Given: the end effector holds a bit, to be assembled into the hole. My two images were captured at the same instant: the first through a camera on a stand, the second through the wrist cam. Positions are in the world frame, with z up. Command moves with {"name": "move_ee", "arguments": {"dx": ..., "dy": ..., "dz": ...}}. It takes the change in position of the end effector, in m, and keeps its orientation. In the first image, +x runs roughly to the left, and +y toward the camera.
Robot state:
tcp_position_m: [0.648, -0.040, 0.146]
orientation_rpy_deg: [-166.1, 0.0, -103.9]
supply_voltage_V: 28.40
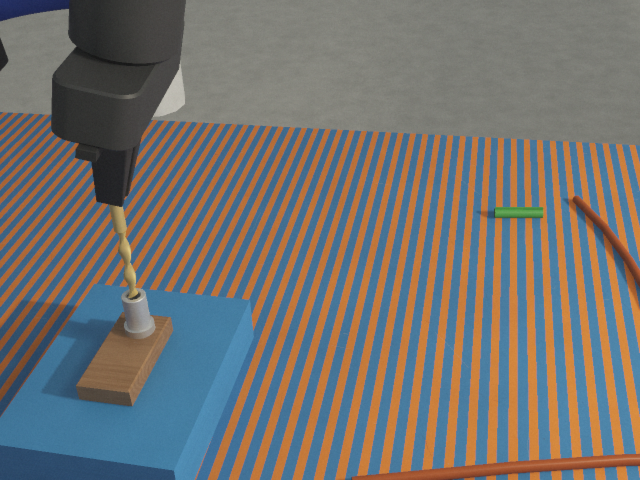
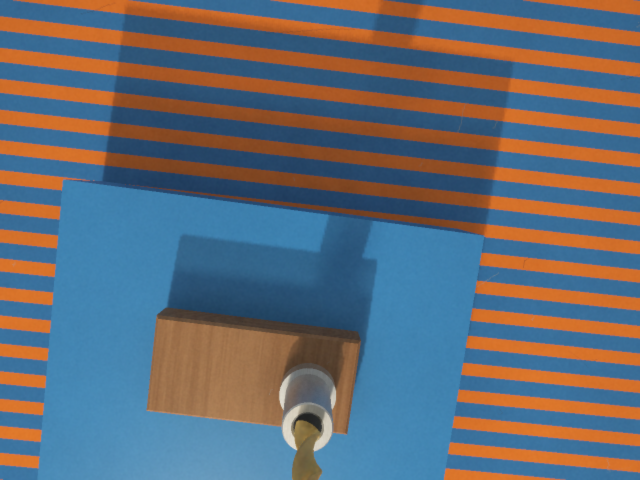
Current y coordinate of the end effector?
-0.040
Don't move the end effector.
{"name": "move_ee", "arguments": {"dx": 0.000, "dy": 0.000, "dz": 0.000}}
